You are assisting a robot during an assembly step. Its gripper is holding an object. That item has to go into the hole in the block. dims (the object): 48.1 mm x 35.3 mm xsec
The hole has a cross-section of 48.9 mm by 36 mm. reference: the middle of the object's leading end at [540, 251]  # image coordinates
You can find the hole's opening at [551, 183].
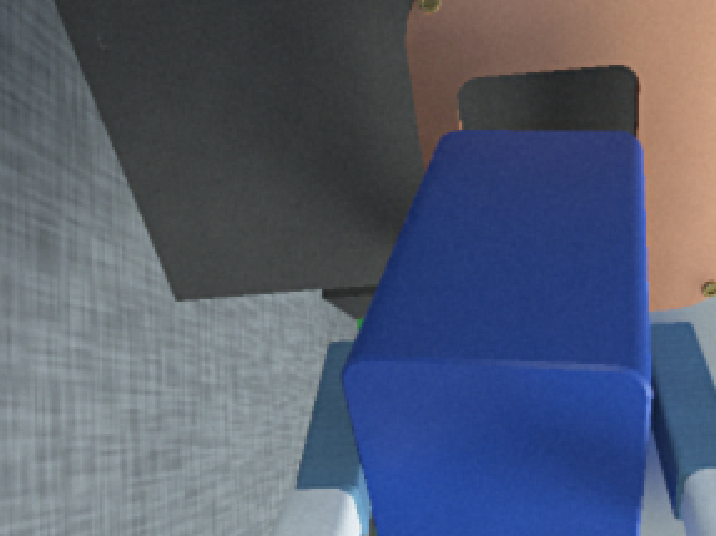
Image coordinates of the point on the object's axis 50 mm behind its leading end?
[509, 450]

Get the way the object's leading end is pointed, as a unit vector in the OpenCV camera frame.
[0.13, -0.62, 0.78]

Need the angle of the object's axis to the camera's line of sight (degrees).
33°

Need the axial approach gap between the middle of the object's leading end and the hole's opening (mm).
27.1 mm

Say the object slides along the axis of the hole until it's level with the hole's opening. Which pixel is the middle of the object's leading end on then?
[530, 180]

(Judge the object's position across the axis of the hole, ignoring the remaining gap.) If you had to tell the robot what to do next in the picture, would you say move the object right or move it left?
I'd say move it right.

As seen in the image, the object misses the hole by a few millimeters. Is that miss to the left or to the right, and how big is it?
To the left, 4.2 mm

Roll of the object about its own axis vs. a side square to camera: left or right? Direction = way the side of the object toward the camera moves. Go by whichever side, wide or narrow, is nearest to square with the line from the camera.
left

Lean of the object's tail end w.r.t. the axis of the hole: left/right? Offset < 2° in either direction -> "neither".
left

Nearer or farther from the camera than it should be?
nearer

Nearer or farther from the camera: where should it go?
farther
